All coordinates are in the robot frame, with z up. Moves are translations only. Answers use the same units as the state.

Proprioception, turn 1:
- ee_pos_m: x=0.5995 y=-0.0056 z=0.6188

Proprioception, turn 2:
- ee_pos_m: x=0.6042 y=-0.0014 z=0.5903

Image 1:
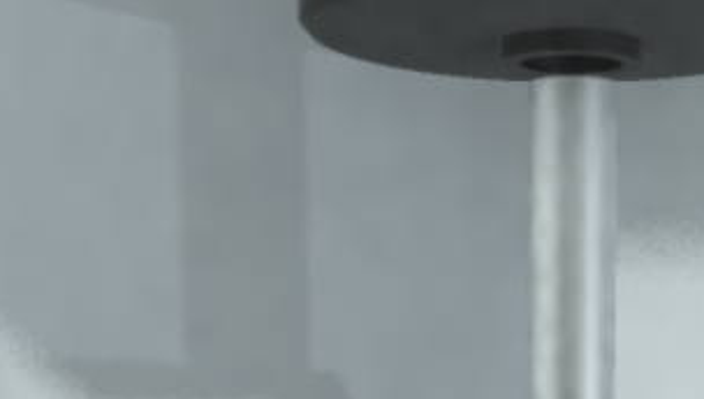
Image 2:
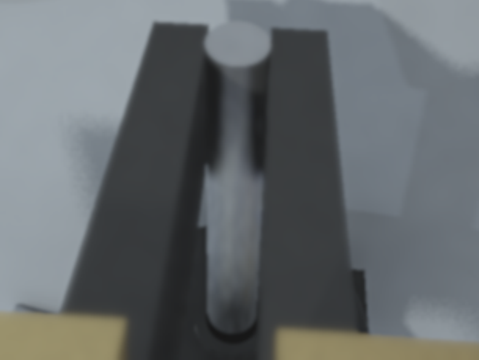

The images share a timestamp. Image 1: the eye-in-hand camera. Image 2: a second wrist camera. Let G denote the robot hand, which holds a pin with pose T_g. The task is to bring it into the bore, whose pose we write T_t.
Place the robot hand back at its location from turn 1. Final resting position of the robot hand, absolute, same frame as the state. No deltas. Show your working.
Now at x=0.6042 y=-0.0014 z=0.5903
Move by x=-0.0047 y=-0.0042 z=0.0285
x: 0.6042 - 0.0047 = 0.5995
y: -0.0014 - 0.0042 = -0.0056
z: 0.5903 + 0.0285 = 0.6188
Answer: x=0.5995 y=-0.0056 z=0.6188
